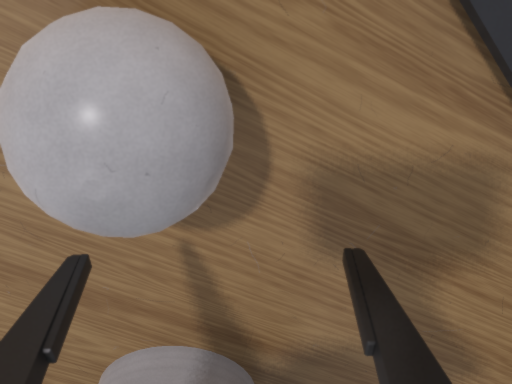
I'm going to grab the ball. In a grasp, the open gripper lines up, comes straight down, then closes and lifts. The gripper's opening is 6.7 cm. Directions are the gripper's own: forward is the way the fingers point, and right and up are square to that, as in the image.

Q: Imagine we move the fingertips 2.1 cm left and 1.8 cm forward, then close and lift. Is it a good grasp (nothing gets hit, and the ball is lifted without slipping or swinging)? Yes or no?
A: No

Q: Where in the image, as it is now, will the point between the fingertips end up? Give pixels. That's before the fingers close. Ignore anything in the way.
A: (148, 216)

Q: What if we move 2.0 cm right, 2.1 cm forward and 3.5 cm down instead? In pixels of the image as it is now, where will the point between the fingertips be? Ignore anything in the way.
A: (284, 287)

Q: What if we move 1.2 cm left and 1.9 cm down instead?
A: (178, 305)

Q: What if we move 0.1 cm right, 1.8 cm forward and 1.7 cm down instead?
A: (225, 256)
